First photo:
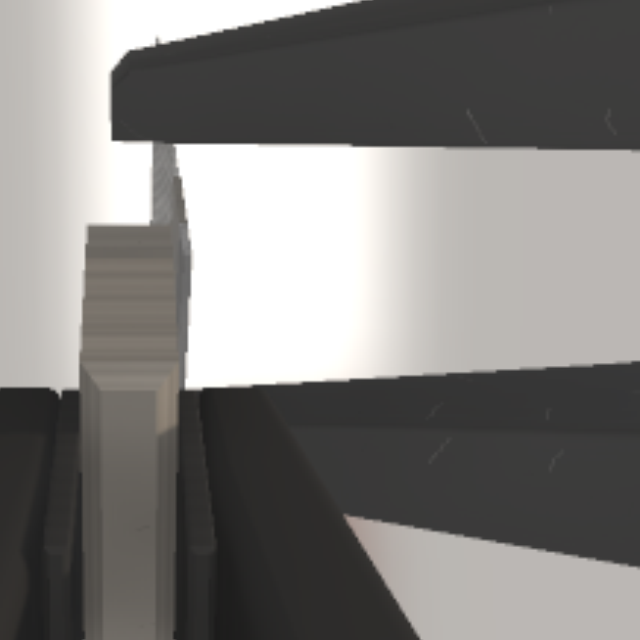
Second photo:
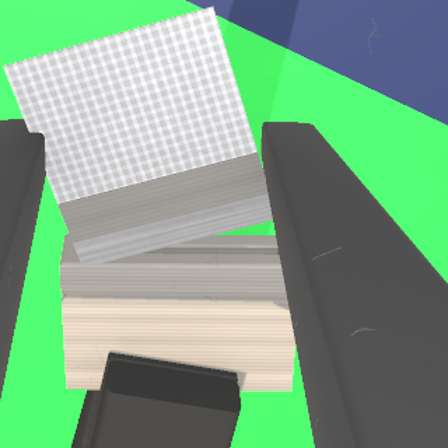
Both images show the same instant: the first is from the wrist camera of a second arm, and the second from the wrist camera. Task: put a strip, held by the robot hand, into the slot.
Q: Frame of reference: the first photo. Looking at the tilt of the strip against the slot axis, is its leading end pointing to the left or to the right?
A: Right
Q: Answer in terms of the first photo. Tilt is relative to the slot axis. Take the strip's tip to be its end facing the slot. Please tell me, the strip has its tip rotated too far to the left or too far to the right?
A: Too far to the right.
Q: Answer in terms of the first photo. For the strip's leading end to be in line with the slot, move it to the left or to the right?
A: Left
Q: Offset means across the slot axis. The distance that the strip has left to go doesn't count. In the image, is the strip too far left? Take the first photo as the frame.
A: No
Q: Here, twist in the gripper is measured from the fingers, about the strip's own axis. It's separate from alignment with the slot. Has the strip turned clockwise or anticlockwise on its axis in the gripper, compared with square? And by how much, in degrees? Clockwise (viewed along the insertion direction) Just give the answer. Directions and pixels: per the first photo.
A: Clockwise, 1°
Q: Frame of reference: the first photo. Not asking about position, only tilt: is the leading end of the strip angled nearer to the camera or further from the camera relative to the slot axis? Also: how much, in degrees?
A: Further, 17°
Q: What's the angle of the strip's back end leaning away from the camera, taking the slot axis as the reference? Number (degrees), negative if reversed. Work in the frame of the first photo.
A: -17
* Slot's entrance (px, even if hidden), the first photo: (129, 400)
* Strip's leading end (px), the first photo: (182, 369)
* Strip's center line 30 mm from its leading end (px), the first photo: (154, 150)
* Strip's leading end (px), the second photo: (179, 242)
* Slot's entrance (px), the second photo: (179, 248)
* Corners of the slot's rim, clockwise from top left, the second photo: (81, 244), (278, 245), (279, 253), (80, 251)
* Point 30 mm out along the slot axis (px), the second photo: (181, 54)
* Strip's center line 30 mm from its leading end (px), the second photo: (106, 37)
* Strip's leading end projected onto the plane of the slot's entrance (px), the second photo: (178, 272)
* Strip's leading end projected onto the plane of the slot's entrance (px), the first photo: (183, 397)
